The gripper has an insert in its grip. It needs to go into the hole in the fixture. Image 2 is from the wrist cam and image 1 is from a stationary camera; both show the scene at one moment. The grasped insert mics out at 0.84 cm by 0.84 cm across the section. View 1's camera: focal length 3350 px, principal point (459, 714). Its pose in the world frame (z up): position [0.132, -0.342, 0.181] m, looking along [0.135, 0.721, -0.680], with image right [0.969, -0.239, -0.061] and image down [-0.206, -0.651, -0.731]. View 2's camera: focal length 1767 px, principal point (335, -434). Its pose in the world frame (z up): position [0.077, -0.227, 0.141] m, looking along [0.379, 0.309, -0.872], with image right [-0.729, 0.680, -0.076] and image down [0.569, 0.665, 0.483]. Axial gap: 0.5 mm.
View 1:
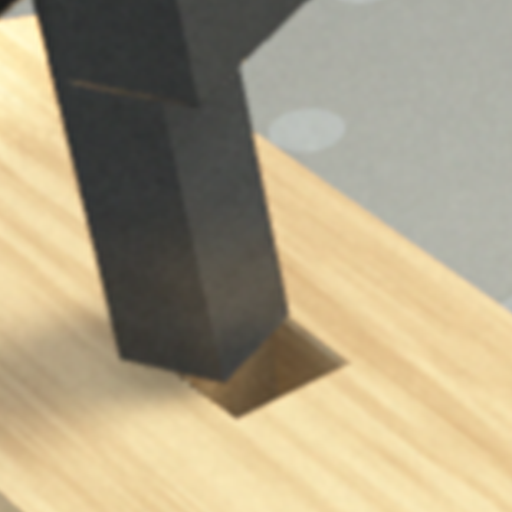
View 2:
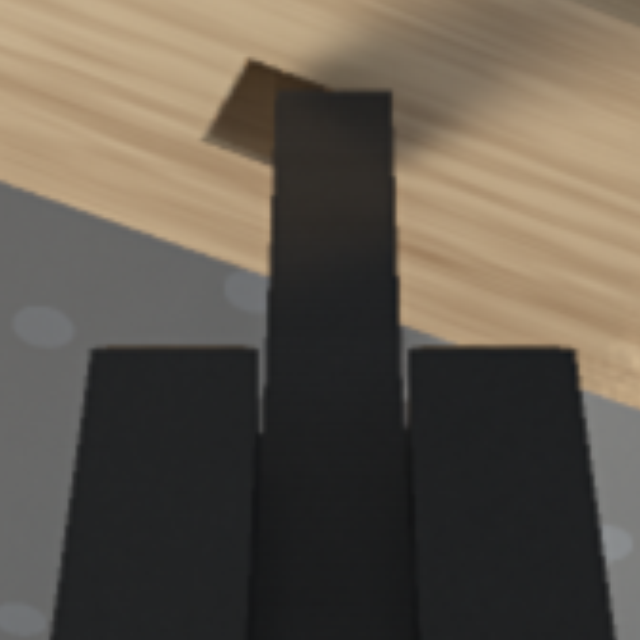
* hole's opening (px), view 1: (252, 360)
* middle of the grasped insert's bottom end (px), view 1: (205, 337)
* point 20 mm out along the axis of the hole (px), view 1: (219, 105)
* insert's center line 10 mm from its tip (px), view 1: (177, 212)
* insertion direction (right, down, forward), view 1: [0.06, 0.73, 0.68]
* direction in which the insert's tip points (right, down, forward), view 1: [0.13, 0.74, 0.65]
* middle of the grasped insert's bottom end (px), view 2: (333, 132)
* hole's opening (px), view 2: (282, 121)
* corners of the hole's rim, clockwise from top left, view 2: (249, 61), (359, 102), (313, 178), (206, 138)
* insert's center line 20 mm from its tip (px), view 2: (333, 371)
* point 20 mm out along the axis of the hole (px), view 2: (250, 357)
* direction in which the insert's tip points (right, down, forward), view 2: [0.00, -0.48, 0.88]
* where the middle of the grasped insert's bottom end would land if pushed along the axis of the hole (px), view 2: (334, 127)
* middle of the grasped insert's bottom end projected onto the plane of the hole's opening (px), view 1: (206, 343)
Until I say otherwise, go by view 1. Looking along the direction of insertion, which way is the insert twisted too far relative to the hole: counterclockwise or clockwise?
counterclockwise
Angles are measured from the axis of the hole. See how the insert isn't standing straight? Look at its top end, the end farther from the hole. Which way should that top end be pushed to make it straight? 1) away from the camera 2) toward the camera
2
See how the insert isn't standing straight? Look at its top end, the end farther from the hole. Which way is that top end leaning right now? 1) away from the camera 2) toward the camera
1
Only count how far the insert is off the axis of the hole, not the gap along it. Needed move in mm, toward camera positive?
2.6 mm
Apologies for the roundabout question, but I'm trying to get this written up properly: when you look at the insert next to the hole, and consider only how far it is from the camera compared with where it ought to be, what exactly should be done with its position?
Move it closer to the camera
